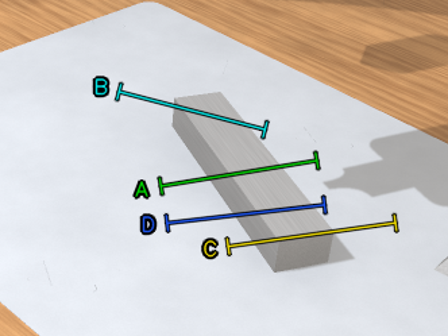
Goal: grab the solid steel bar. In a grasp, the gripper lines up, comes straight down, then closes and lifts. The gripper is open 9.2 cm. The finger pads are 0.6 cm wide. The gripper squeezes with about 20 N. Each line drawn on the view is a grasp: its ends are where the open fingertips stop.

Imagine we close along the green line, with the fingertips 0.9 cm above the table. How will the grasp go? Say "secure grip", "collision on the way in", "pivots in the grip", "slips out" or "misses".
secure grip
